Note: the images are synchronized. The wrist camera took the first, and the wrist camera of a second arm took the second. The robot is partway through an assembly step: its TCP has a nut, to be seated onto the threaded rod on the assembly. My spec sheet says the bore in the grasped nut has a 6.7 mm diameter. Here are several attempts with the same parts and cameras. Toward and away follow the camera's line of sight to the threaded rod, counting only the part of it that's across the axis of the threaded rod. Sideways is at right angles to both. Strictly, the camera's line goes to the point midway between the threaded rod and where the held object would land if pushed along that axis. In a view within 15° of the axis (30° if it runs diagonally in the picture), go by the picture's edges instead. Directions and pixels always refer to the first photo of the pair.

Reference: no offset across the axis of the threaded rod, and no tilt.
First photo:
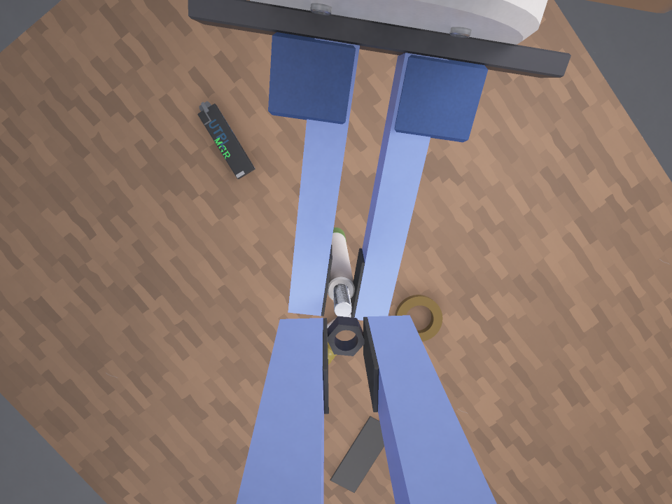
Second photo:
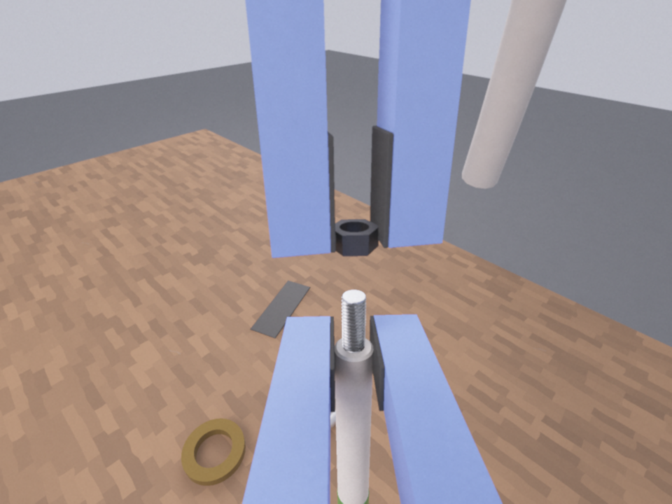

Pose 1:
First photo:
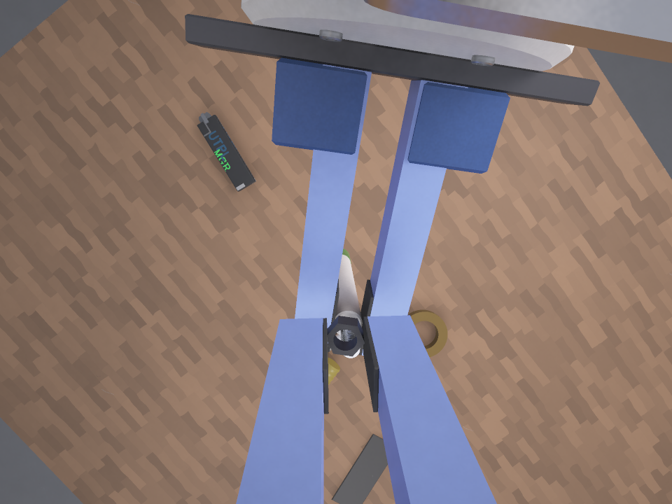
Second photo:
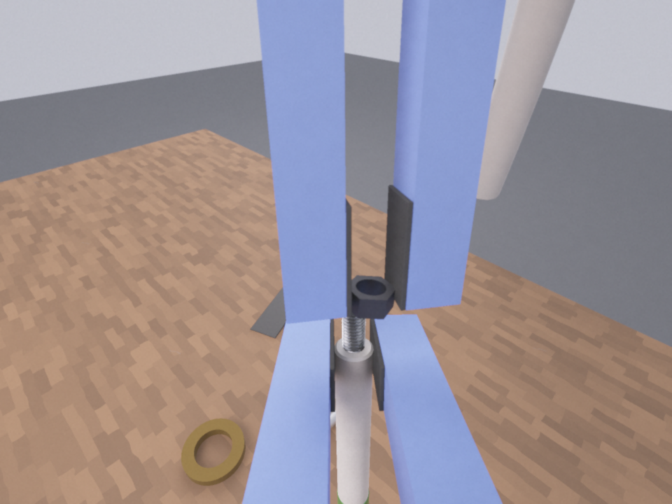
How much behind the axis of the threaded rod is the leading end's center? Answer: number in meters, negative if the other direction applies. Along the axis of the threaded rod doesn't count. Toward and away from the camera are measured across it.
-0.0079
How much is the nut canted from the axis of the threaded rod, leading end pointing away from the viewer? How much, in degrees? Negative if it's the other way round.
2.3
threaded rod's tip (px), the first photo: [350, 350]
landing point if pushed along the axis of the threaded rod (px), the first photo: [345, 327]

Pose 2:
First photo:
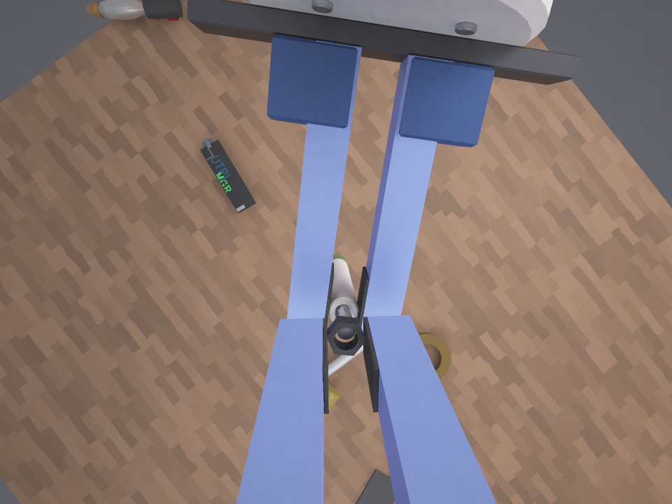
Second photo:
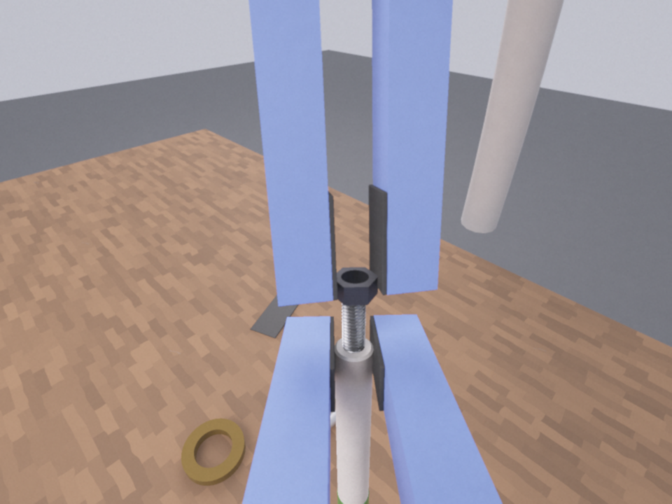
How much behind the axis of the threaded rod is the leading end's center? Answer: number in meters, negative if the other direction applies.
0.0002
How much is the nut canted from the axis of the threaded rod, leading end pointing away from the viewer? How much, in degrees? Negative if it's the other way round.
0.0
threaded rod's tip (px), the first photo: [346, 330]
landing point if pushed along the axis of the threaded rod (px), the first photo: [345, 331]

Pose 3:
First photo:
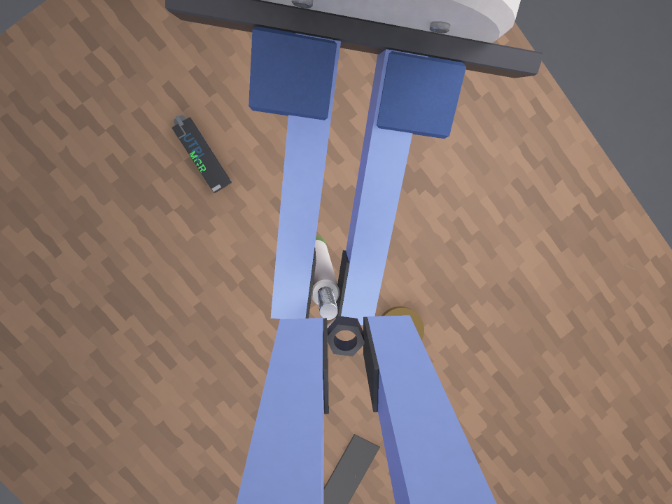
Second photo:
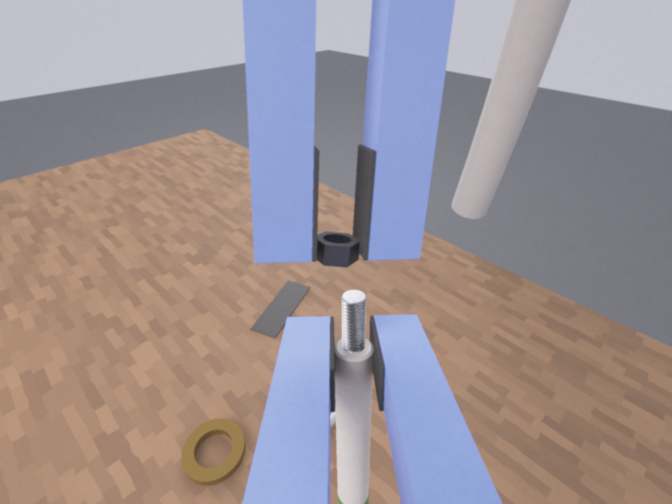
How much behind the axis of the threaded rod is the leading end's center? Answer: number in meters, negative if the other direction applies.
0.0027
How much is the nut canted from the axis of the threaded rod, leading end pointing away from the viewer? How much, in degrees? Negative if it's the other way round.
-2.0
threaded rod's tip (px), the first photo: [328, 311]
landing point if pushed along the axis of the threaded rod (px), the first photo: [341, 317]

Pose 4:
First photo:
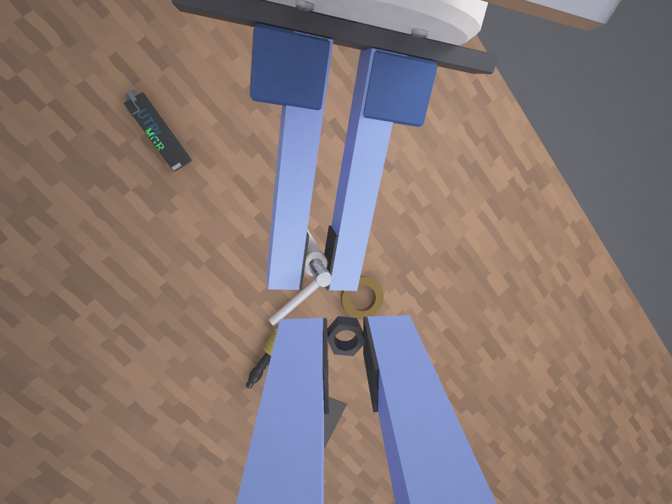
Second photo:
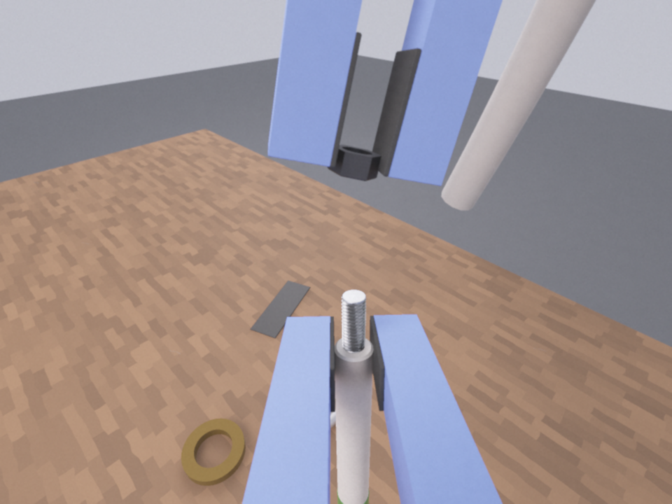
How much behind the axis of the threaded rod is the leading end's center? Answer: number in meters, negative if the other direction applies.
0.0035
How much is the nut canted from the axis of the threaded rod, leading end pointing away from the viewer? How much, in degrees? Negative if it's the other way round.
6.2
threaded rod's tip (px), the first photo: [324, 279]
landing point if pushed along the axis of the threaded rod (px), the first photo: [323, 290]

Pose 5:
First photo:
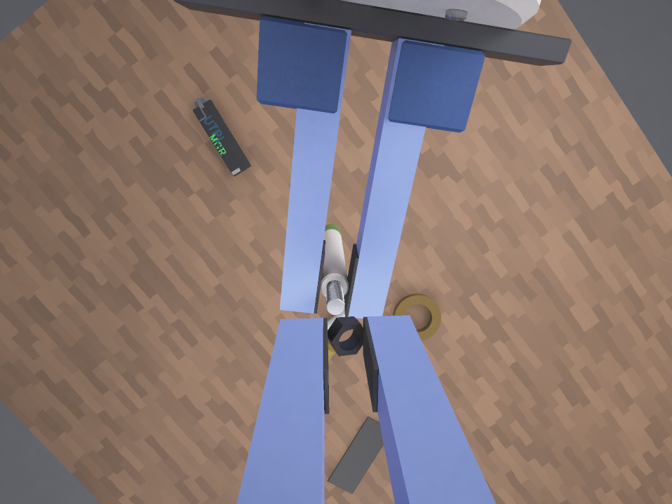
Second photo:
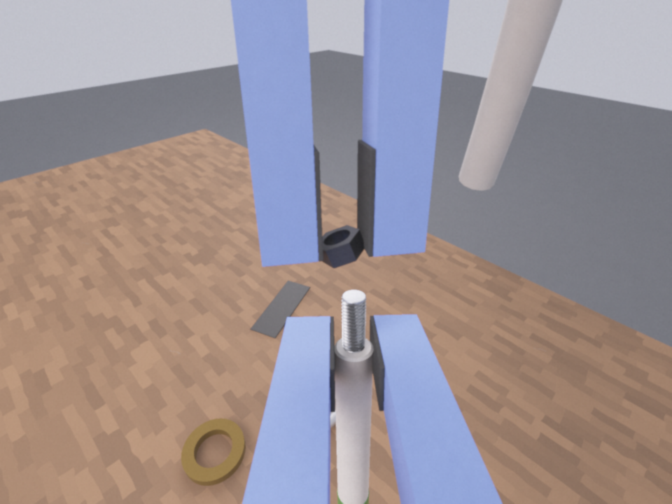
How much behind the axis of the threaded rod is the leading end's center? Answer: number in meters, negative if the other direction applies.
0.0029
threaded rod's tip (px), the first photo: [335, 307]
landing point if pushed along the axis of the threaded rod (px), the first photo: [341, 315]
